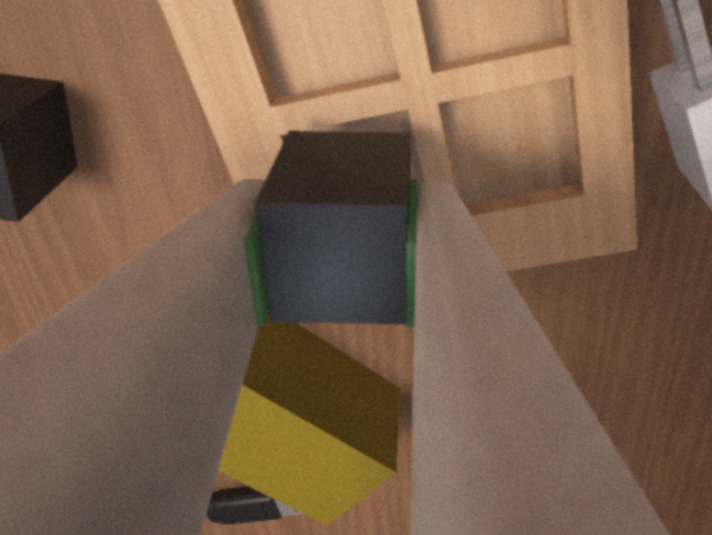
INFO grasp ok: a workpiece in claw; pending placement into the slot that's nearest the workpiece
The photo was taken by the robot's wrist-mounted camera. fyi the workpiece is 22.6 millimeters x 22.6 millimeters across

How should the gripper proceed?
Turn the workpiece 13° anticlockwise, as seen from its back end. Shift the workpiece 1 mm to the right and 3 mm away from the viewer. Then guide it straight in.
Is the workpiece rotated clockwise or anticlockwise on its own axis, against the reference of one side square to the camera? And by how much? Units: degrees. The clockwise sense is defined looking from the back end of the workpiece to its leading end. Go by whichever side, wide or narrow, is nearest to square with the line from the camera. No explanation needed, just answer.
Anticlockwise, 13°
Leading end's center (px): (352, 185)
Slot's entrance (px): (360, 180)
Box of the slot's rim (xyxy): [279, 109, 434, 243]
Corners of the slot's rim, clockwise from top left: (279, 135), (407, 109), (434, 222), (318, 243)
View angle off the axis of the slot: 27°
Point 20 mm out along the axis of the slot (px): (350, 230)
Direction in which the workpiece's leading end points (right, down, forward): [0.01, -0.53, 0.85]
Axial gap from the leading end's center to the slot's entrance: 8 mm
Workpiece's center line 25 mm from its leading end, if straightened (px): (337, 256)
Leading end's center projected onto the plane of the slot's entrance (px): (356, 168)
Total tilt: 0°
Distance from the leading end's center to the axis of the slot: 3 mm
